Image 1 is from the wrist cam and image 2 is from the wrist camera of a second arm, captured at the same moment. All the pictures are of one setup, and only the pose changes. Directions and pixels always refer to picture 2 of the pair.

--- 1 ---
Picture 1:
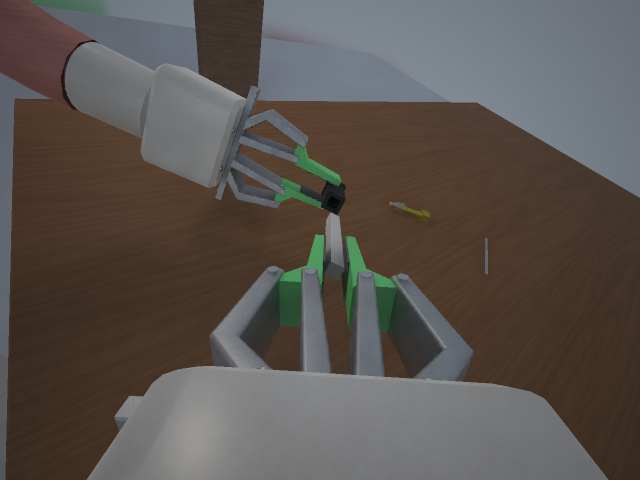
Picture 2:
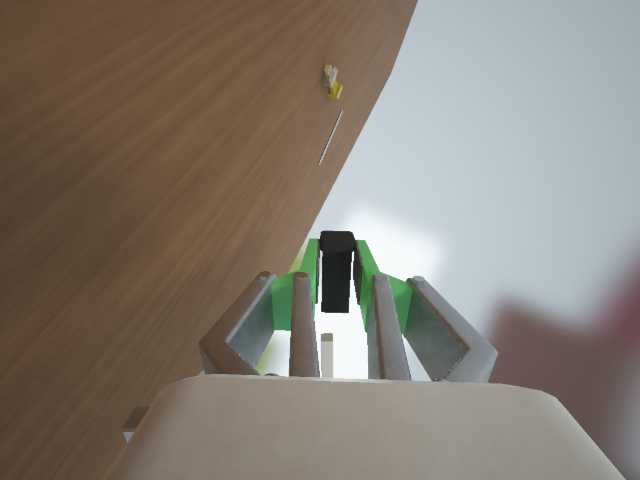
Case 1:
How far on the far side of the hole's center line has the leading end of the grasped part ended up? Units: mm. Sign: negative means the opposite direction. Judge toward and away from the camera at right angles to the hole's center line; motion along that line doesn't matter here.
2.0

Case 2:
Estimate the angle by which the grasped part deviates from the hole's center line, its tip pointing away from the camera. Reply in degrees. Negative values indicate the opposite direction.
-0.4

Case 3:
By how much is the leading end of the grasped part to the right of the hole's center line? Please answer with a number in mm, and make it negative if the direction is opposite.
-4.4

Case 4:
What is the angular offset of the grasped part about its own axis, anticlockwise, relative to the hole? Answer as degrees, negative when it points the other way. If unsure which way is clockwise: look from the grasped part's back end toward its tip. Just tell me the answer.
-1.5

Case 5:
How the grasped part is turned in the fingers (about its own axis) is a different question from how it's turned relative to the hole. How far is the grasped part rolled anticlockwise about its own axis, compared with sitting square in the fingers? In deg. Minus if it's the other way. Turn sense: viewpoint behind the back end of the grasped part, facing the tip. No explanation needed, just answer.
-25.0

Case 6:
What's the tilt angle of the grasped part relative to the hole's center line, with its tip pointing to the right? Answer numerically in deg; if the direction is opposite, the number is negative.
-2.5
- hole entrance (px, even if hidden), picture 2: (334, 305)
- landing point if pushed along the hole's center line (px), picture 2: (327, 303)

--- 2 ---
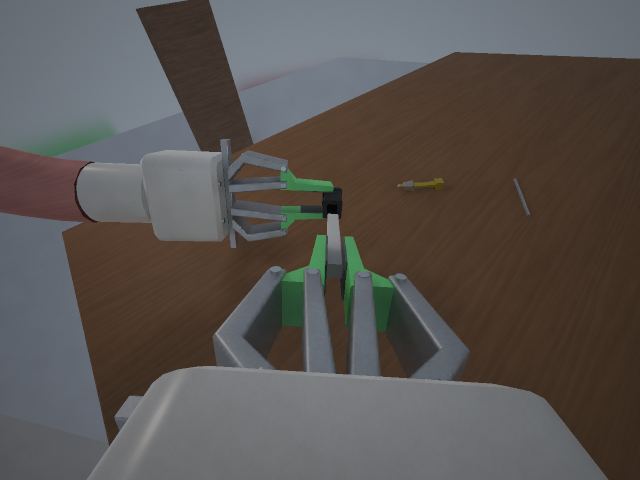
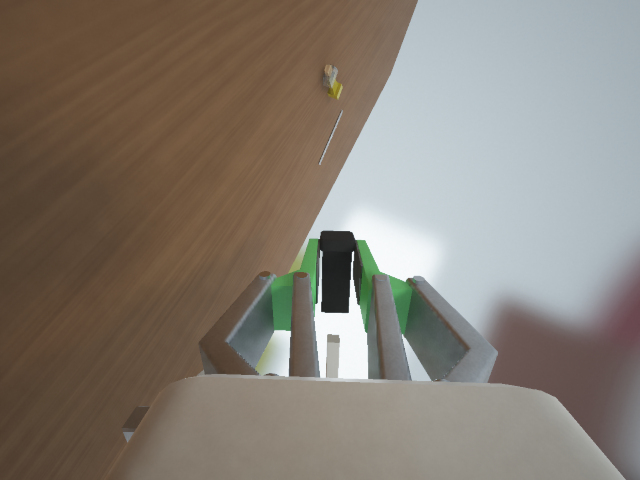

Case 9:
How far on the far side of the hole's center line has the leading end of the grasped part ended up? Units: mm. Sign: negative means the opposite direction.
0.0

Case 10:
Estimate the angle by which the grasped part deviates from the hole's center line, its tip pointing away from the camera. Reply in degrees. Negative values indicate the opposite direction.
0.0

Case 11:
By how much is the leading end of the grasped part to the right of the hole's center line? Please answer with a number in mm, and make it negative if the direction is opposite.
0.0

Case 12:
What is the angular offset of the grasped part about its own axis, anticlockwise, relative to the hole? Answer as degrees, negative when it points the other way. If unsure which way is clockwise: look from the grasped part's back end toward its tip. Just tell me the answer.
0.0

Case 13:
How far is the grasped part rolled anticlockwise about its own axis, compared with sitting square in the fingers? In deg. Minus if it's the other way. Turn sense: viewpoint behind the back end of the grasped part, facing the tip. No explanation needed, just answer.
0.0

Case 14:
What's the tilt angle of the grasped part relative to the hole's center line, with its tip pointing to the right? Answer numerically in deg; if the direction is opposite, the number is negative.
0.0
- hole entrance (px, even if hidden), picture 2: (334, 305)
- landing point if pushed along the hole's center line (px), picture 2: (334, 305)

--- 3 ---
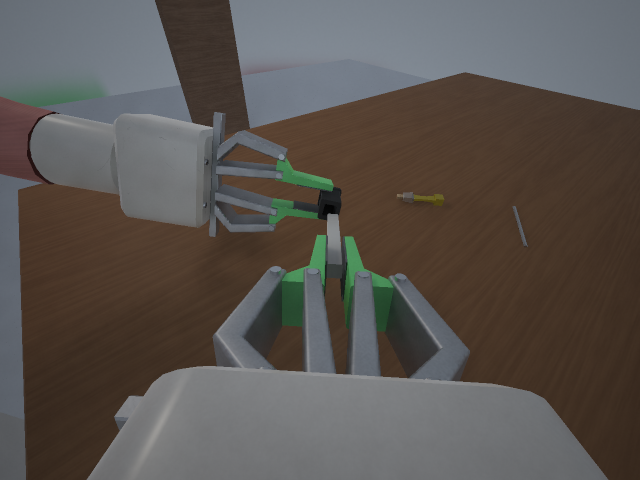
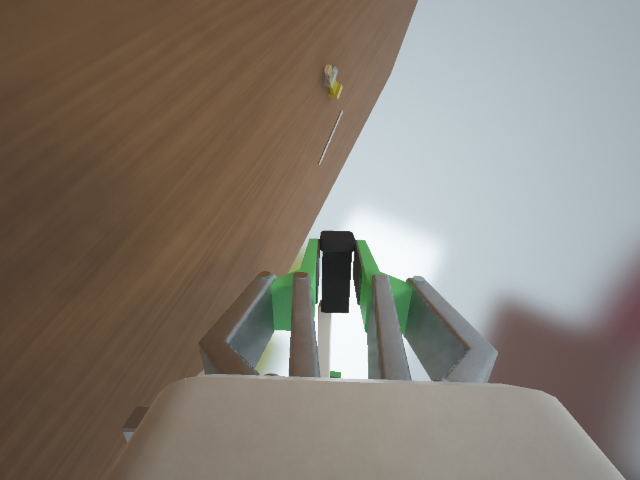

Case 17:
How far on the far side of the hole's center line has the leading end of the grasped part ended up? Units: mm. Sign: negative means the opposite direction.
3.8

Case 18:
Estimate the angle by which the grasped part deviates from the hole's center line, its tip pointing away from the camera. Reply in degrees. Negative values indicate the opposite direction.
0.0

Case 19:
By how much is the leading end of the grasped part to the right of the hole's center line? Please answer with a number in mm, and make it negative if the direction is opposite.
-5.7

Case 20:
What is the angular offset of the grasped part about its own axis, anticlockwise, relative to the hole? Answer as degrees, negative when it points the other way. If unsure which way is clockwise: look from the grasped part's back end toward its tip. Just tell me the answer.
8.9

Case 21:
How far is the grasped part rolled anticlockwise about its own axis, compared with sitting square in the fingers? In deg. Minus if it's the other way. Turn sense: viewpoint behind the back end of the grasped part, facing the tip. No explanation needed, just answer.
0.0

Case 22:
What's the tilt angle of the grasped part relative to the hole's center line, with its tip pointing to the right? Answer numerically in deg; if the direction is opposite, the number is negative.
0.0
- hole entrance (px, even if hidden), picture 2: (334, 305)
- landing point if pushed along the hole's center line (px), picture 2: (325, 301)

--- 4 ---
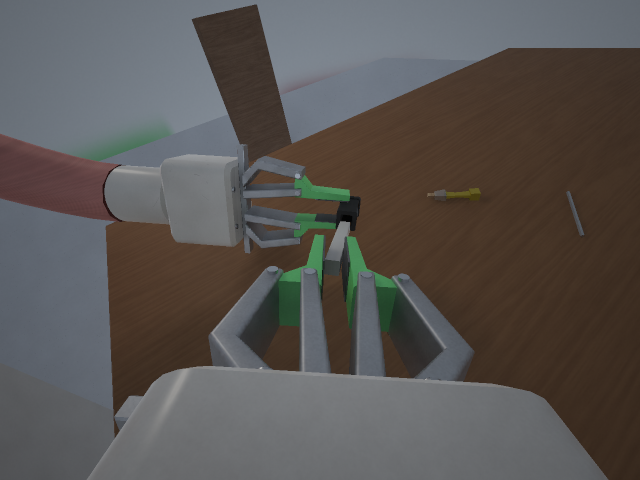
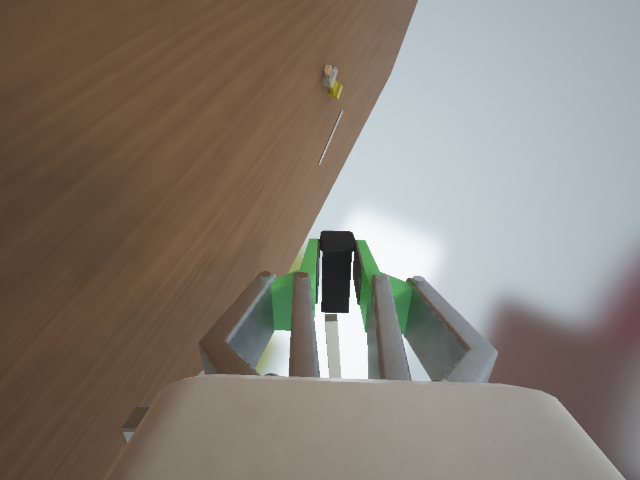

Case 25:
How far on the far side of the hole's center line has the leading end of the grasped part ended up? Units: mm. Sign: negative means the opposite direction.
-0.2

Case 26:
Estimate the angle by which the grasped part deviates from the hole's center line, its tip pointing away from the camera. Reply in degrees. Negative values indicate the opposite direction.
0.0

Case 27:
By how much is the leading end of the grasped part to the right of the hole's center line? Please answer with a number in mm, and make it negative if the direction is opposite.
-2.0

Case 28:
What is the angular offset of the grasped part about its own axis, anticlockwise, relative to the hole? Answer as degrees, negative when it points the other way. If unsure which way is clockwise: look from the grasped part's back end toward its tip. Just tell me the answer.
0.0

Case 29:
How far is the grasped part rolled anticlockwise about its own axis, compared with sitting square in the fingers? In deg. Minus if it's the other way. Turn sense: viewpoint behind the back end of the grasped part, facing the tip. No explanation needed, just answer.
-0.8

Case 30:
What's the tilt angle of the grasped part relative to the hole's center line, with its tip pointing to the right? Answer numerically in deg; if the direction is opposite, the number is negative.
-5.5
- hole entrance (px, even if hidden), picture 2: (334, 305)
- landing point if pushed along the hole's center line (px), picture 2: (331, 305)
